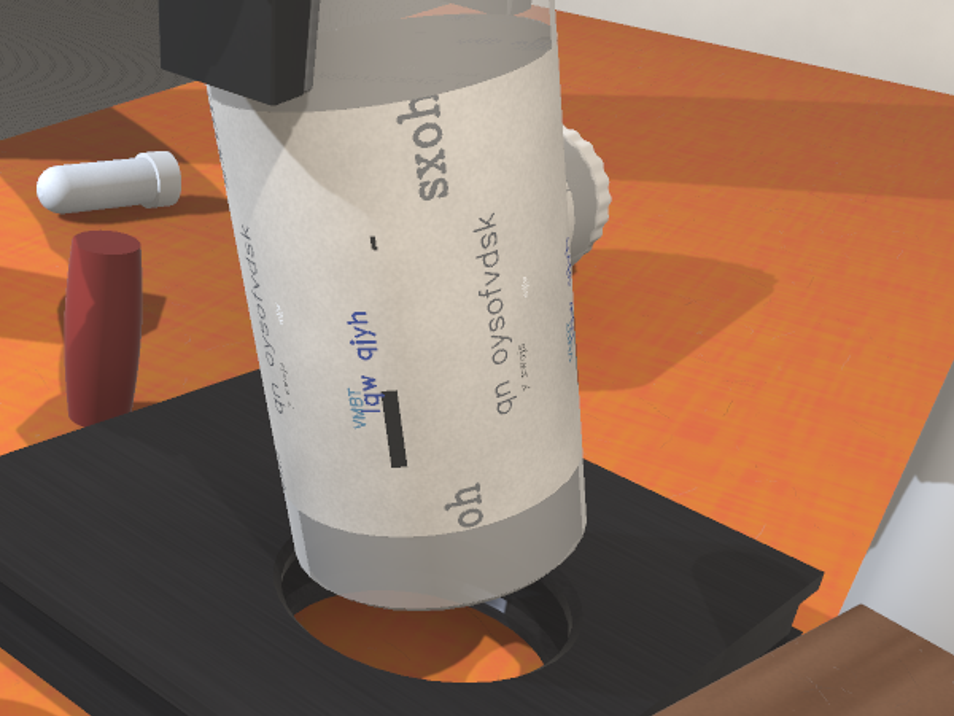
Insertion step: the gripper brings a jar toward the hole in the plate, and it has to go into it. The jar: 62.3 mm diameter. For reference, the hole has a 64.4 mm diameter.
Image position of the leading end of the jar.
(439,532)
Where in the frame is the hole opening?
(428,587)
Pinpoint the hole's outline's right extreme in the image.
(573,615)
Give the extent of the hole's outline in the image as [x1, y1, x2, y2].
[283, 512, 573, 676]
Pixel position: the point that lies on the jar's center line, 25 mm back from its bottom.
(426,429)
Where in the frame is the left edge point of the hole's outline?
(285,559)
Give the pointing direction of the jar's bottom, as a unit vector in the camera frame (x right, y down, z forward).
[0.15, 0.84, 0.52]
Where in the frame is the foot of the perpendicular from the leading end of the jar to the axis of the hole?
(438,534)
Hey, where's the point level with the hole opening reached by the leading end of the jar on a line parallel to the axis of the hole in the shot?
(429,585)
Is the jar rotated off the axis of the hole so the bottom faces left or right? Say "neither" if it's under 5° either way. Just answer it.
Right
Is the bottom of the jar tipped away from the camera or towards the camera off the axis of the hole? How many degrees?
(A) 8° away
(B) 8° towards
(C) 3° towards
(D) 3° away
D
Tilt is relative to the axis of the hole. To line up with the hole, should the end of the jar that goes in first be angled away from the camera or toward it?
toward
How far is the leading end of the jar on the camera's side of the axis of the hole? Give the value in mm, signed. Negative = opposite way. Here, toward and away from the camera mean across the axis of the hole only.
-0.7
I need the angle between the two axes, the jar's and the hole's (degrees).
16
